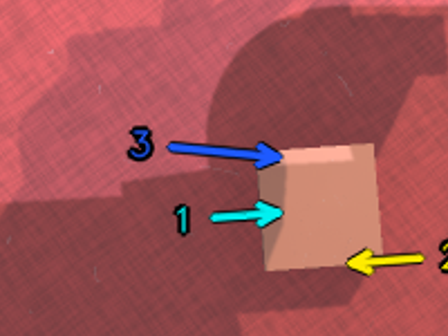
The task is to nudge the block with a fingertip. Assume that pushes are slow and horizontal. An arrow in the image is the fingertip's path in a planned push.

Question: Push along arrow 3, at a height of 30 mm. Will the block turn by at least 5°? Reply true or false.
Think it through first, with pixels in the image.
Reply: The push goes from (171, 147) to (277, 157).
In the image, it goes mostly right.
The center of mass is at (316, 209).
The push's line passes above the center of mass.
Pushing right, above the center of mass, turns it clockwise.
Answer: true
